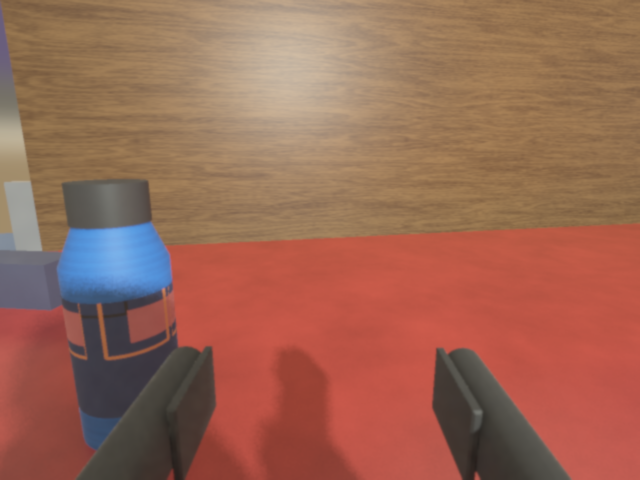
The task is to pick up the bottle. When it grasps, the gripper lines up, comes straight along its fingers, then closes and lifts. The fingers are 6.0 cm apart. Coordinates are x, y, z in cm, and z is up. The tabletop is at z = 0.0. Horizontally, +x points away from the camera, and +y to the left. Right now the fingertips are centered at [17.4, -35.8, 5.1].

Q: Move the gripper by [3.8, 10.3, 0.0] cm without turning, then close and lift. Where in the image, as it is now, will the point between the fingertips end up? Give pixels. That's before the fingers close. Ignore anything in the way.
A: [44, 319]

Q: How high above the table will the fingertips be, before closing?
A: 5.0 cm

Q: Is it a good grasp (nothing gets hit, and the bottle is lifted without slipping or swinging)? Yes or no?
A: No
